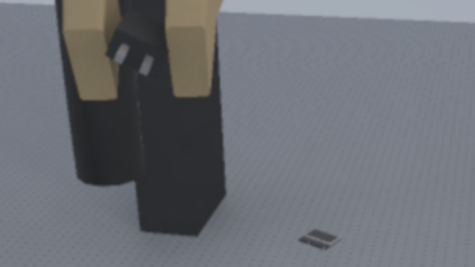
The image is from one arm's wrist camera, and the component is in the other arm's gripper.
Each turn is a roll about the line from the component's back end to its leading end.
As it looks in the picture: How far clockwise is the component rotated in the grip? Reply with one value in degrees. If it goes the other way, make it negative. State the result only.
28
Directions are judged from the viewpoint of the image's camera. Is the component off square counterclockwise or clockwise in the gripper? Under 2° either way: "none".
clockwise
